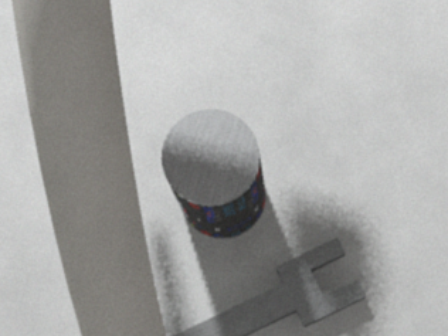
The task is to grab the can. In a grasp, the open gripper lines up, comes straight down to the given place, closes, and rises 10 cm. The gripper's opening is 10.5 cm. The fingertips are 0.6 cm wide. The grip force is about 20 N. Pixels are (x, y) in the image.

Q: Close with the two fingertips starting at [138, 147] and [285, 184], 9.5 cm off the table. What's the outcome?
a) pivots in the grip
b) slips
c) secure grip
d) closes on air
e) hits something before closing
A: c
